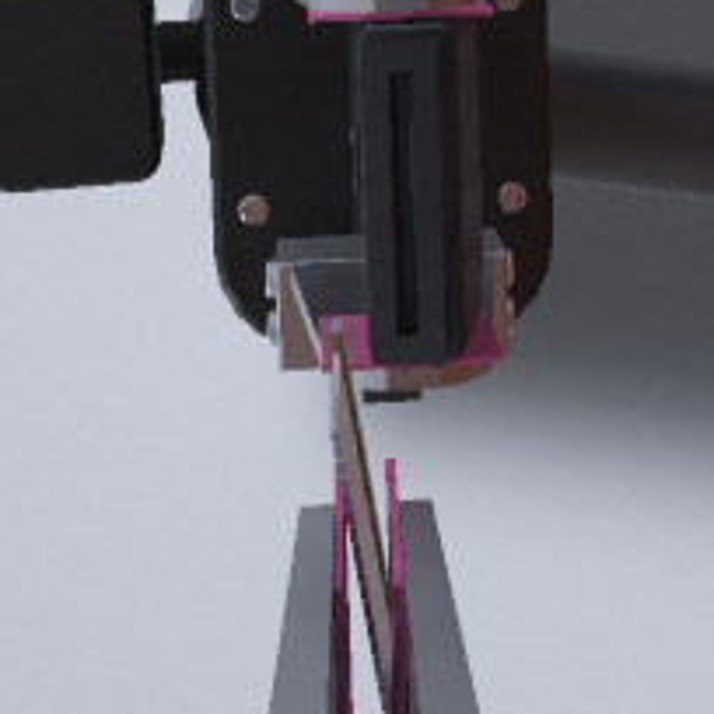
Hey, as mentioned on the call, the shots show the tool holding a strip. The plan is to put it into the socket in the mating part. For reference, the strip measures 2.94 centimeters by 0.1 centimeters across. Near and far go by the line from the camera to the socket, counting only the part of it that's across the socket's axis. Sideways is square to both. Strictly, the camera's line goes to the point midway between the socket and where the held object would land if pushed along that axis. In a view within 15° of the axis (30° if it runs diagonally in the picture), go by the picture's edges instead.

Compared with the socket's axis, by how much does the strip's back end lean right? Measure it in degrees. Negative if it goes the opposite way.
10.2
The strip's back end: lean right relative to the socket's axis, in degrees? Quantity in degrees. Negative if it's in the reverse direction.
10.2
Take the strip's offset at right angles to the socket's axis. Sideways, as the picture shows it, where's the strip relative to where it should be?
Too far right
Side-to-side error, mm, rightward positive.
9.6 mm
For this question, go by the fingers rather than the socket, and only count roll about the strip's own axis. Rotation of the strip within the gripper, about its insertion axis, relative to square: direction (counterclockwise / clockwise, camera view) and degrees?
counterclockwise, 8.2°
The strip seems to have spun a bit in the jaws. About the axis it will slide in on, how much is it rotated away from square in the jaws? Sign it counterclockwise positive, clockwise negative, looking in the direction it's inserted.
8.2°
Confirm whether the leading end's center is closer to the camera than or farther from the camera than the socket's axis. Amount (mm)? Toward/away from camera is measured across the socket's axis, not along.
farther, 15.8 mm
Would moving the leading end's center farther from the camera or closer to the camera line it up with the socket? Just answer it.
closer
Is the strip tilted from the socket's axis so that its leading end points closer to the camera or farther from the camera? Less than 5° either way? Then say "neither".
farther
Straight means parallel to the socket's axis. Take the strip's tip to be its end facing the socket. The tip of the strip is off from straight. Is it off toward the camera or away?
away
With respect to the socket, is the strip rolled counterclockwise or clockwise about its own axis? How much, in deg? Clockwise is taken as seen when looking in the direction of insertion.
counterclockwise, 8.2°
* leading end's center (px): x=363, y=465
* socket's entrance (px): x=403, y=206
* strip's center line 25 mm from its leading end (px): x=367, y=593
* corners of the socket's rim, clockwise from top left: x=390, y=73, x=407, y=73, x=416, y=337, x=399, y=337
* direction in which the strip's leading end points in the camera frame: [-0.07, -0.09, 0.99]
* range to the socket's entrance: 17.0 cm
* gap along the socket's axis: 27.5 mm
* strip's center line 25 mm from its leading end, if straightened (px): x=301, y=596
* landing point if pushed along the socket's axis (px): x=411, y=365
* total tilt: 12.1°
